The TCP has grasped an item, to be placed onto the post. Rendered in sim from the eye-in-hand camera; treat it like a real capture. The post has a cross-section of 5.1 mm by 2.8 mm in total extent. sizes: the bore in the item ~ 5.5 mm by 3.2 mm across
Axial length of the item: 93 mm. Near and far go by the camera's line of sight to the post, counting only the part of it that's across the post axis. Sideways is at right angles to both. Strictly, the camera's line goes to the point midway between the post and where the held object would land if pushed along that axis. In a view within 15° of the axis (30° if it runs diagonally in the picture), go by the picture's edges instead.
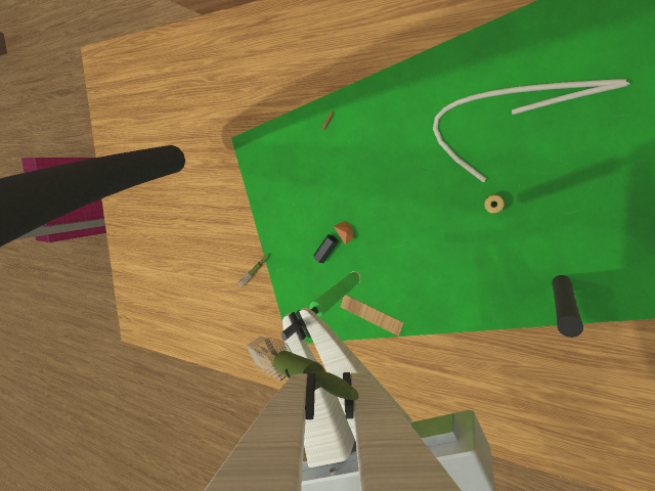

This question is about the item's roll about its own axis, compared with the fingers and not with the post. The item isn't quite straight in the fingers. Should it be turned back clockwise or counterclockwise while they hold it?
It should be turned back clockwise, 29 degrees.
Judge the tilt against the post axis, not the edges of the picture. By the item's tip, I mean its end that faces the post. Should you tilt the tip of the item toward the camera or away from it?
toward
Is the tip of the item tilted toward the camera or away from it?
away
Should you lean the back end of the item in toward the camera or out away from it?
away
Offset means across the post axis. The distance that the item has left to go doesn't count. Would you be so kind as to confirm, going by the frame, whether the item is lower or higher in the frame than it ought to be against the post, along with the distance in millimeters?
Higher, 3 mm
